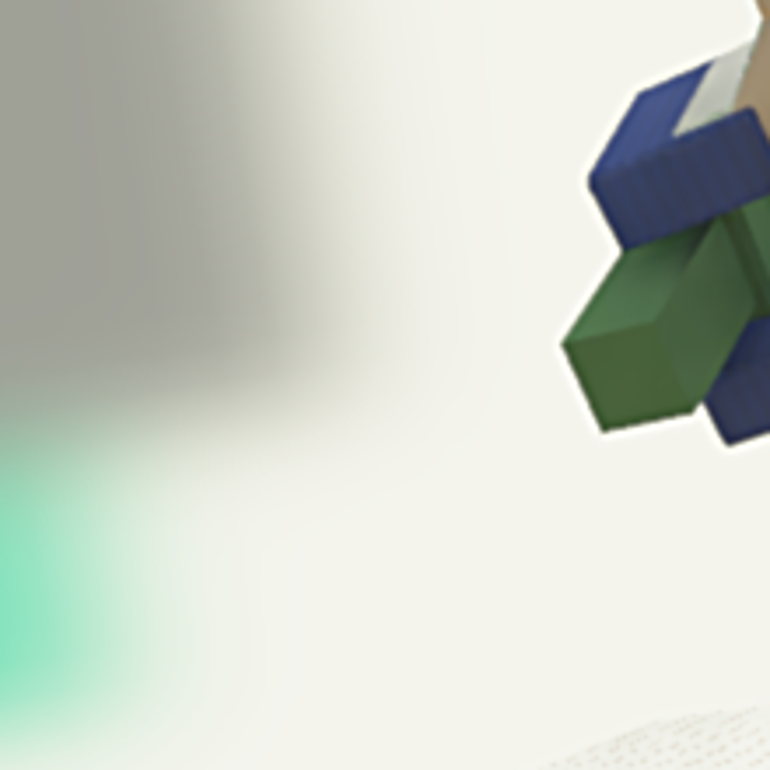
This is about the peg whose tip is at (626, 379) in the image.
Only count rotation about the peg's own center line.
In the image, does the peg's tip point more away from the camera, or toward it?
toward
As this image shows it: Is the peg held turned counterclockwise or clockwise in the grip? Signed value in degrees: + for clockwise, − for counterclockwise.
5
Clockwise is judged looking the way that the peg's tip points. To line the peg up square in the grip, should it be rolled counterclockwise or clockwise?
clockwise
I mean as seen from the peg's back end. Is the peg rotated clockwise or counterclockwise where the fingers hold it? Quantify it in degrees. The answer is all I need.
5° counterclockwise
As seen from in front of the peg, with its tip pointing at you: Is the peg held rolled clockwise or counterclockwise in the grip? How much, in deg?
5° clockwise
